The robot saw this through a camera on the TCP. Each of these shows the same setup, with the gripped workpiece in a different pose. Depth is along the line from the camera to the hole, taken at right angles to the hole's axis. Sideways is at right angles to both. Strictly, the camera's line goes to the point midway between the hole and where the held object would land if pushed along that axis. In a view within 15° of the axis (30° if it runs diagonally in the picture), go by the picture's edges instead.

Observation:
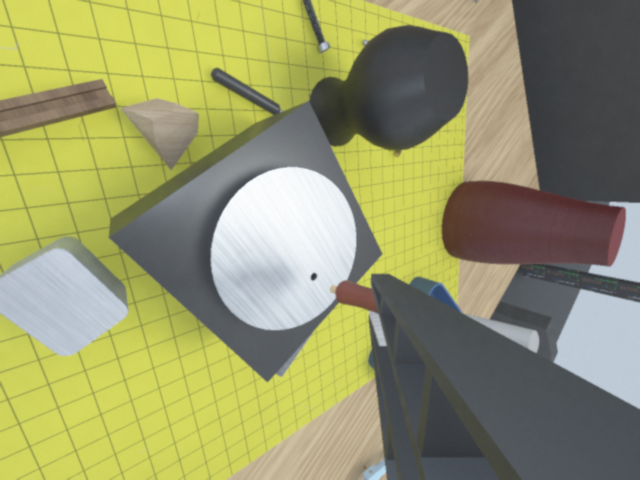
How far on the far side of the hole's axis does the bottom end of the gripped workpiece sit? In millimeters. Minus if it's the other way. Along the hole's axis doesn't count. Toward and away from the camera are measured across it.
-3

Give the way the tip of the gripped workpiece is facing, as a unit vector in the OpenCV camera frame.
[-0.57, -0.02, 0.82]

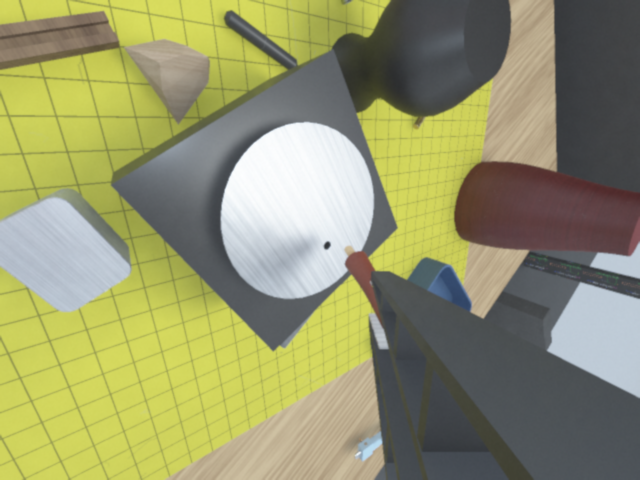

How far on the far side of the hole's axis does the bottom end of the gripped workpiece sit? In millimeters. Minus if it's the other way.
-1

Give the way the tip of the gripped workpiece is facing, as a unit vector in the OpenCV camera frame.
[-0.33, -0.58, 0.75]

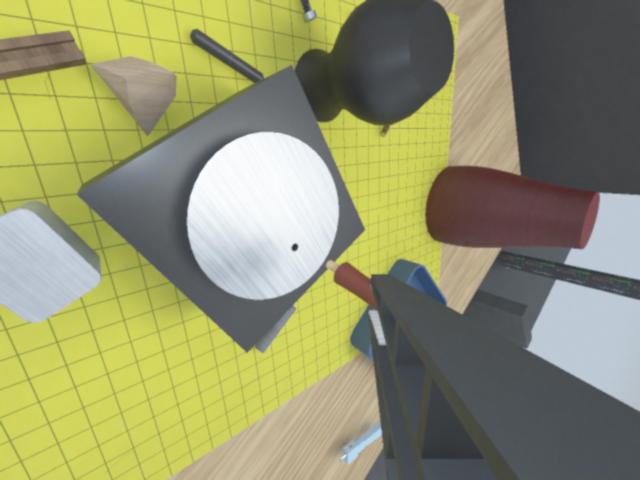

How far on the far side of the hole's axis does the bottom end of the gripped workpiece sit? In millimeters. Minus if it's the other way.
0

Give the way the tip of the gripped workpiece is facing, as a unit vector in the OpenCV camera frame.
[-0.63, -0.39, 0.67]

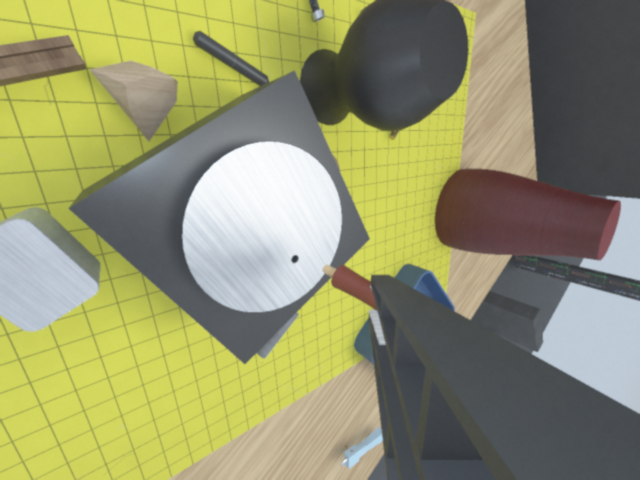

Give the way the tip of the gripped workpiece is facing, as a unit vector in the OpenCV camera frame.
[-0.70, -0.33, 0.63]

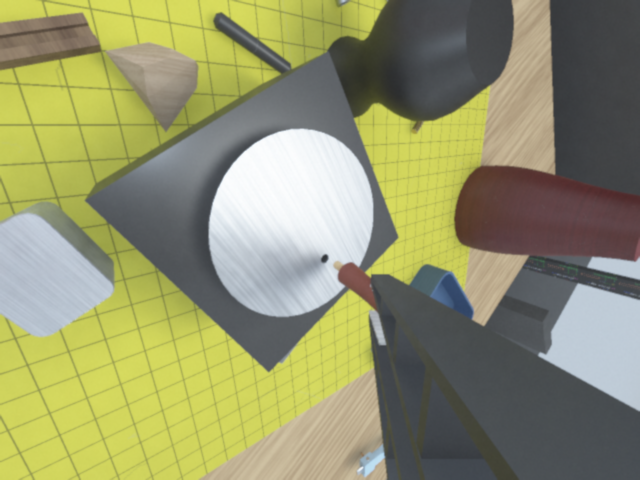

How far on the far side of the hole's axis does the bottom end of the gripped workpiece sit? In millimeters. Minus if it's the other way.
2

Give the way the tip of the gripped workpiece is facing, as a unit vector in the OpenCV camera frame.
[-0.51, -0.37, 0.77]

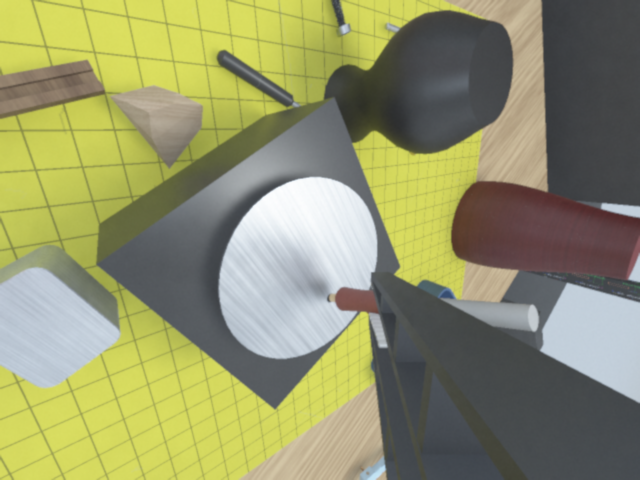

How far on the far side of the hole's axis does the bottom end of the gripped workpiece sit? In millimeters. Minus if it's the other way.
-2

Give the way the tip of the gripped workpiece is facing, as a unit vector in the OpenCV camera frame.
[-0.58, 0.10, 0.81]

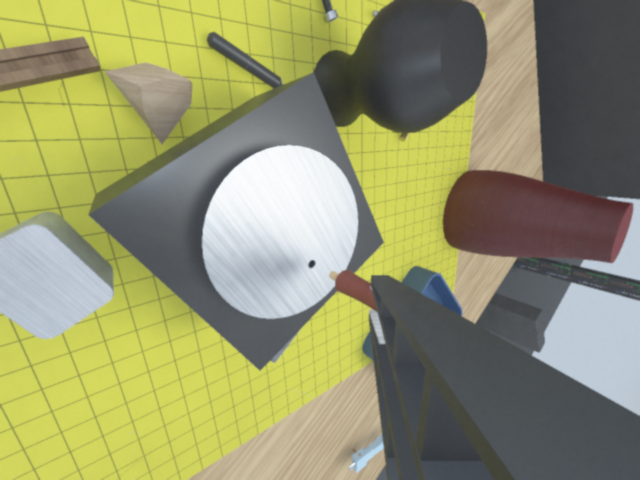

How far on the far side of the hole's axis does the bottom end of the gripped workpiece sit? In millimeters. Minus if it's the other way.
0

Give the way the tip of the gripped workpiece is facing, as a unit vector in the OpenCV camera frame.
[-0.58, -0.23, 0.78]

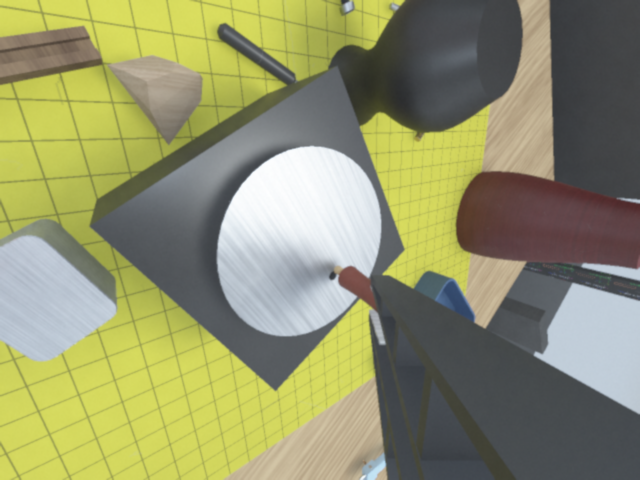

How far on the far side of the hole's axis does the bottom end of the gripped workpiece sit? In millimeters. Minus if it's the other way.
0

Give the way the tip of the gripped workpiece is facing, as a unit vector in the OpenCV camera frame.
[-0.49, -0.30, 0.82]
